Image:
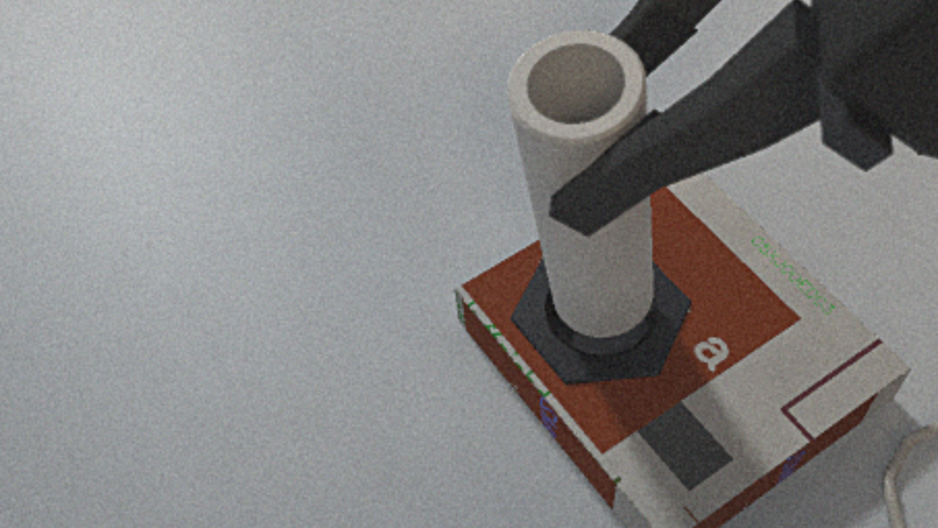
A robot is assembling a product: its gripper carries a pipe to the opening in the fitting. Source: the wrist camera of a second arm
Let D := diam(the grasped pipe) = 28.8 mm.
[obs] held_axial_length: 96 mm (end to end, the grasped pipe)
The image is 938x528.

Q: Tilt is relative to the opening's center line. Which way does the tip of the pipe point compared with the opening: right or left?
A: Right

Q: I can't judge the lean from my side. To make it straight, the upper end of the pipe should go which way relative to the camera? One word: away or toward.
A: away

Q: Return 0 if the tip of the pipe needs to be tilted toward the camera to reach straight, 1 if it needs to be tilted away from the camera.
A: 0

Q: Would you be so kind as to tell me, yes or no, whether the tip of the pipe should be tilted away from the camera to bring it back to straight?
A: No
